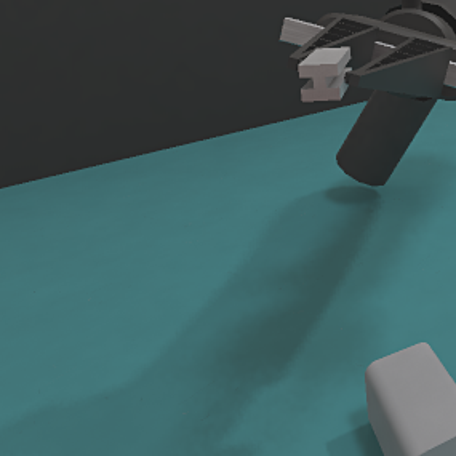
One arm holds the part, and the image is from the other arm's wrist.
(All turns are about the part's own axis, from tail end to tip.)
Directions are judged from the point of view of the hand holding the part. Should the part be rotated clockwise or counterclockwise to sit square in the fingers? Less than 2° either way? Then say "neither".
Counterclockwise

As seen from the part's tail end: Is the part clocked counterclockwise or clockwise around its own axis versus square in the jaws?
Clockwise

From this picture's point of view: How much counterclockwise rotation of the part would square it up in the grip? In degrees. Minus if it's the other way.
-16

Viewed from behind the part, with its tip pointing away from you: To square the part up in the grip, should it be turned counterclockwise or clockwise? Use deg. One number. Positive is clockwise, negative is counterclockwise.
-16
